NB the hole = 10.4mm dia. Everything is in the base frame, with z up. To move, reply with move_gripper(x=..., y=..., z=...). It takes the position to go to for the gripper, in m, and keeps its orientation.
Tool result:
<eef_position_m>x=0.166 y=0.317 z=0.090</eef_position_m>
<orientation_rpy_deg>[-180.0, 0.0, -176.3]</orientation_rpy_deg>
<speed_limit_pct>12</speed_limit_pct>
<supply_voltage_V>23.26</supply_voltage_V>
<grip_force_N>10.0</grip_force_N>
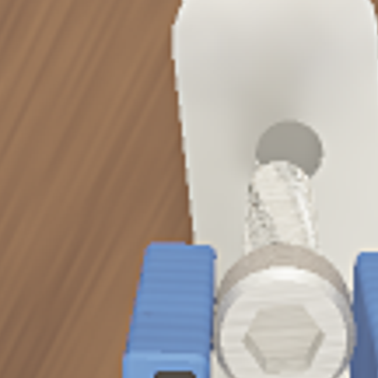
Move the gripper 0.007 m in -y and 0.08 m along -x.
move_gripper(x=0.086, y=0.310, z=0.090)

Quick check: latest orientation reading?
[-180.0, 0.0, -176.3]
